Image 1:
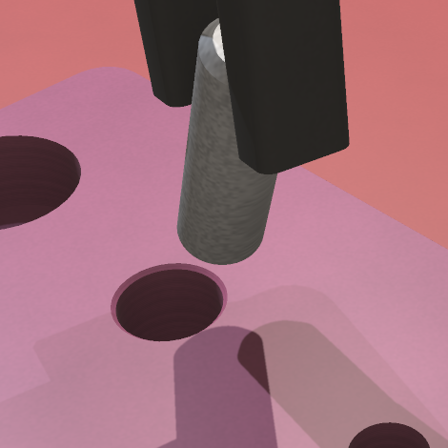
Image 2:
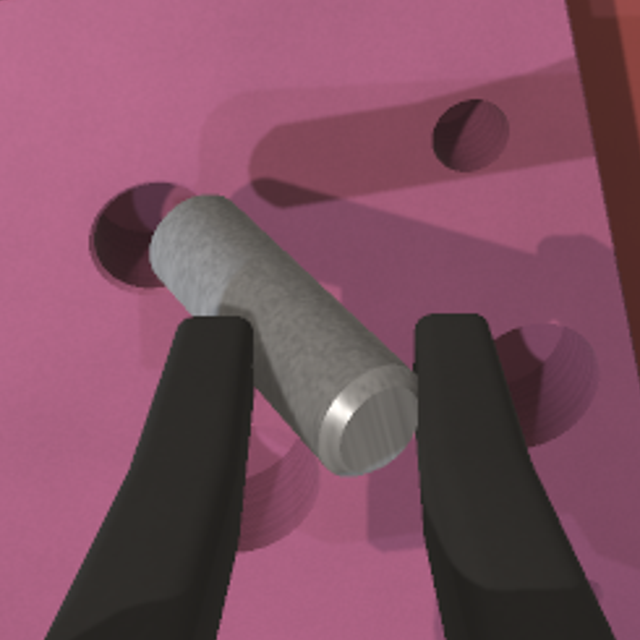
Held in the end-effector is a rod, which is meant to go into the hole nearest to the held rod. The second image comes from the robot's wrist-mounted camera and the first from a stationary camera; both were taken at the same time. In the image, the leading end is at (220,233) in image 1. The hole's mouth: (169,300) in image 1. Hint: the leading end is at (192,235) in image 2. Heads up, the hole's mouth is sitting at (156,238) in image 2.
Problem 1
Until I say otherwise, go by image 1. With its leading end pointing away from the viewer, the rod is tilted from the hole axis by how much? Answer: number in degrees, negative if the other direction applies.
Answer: +20
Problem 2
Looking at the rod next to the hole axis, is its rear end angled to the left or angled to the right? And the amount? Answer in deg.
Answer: 7° right
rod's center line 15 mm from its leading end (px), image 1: (229,180)
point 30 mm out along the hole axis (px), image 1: (152,154)
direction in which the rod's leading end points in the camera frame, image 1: [-0.24, 0.60, 0.76]
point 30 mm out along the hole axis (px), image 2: (169,360)
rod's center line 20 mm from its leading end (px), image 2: (262,307)
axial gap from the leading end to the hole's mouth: 13.8 mm
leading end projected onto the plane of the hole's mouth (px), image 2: (184,186)
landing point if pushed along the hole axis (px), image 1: (225,297)
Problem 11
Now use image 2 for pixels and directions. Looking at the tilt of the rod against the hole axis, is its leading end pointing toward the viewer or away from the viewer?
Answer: toward
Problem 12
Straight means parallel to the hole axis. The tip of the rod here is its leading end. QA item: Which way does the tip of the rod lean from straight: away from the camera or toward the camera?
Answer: The tip leans 3° toward the camera.
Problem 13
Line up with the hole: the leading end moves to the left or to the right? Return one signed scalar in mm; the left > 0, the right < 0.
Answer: +5.0
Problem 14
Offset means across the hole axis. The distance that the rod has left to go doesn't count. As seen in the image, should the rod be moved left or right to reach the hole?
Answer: Left
